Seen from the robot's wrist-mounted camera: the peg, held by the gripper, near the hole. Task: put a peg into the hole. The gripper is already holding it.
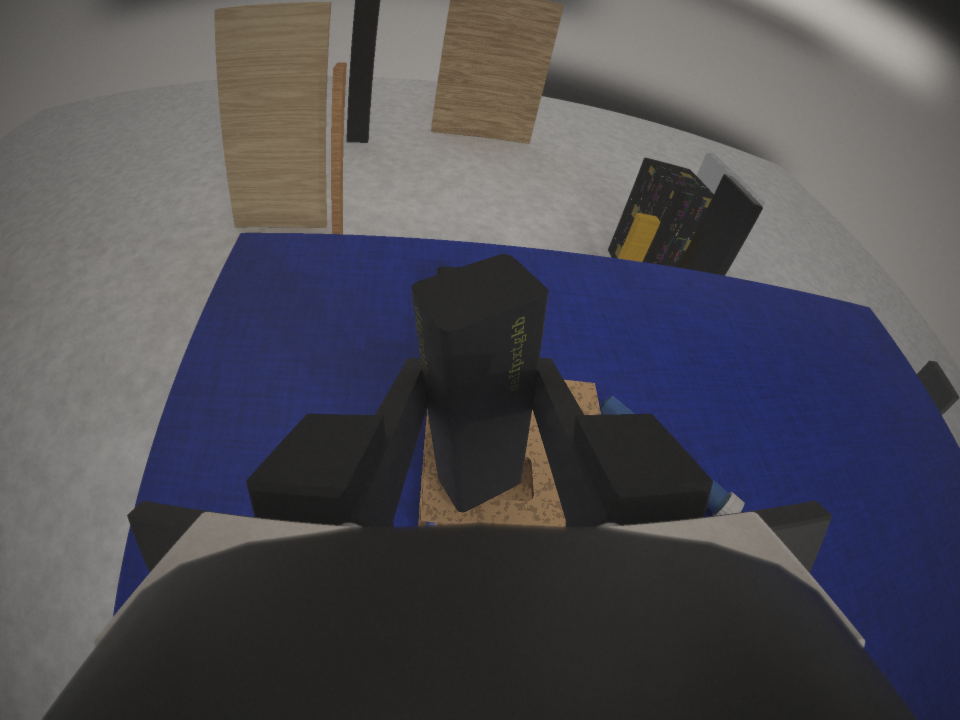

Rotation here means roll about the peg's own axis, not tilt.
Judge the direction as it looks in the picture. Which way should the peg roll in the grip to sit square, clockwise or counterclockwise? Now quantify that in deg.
Clockwise, 30°
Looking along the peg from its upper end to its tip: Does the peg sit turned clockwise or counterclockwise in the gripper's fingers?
Counterclockwise
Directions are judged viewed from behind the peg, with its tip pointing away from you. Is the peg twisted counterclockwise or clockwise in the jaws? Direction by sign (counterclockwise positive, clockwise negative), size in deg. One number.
30
